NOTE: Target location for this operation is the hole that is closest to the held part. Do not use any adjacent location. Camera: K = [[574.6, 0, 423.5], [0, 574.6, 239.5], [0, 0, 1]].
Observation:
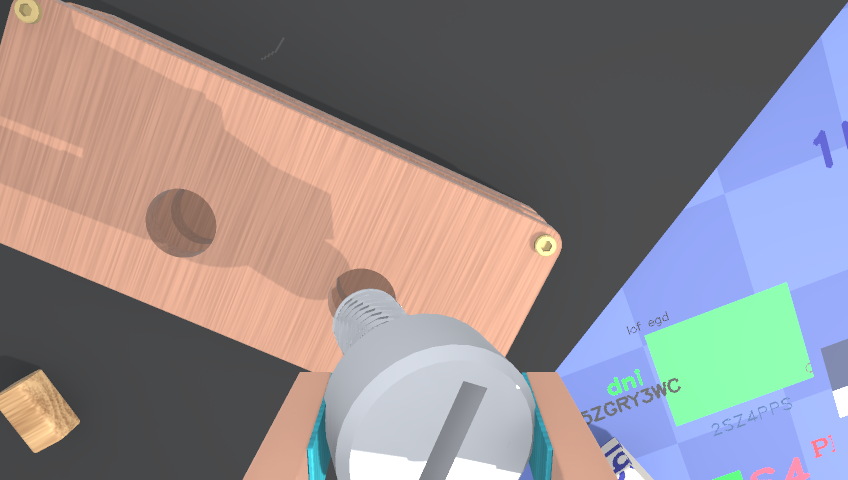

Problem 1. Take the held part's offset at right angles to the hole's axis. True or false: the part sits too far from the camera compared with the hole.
False

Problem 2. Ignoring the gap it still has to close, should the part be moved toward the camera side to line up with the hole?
No

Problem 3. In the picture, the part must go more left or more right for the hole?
More left

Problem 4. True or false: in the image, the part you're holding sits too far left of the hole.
False

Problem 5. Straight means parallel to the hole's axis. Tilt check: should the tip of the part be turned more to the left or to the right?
right
